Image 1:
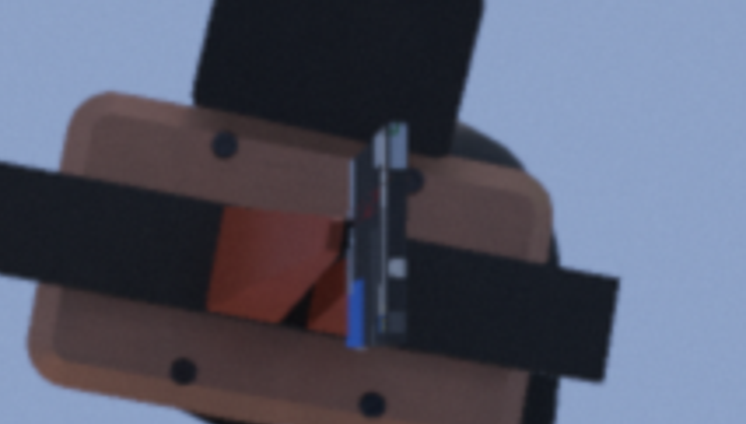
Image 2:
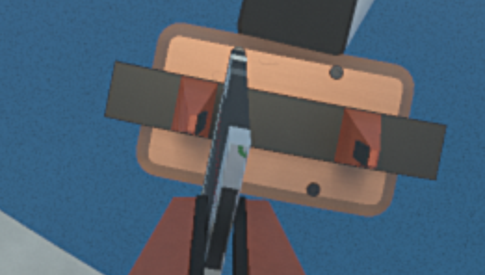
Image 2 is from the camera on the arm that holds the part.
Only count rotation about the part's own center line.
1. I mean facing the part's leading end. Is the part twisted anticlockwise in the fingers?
yes
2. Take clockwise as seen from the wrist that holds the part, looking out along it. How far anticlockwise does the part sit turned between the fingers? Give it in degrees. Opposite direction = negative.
-9
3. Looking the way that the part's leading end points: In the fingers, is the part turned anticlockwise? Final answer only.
no
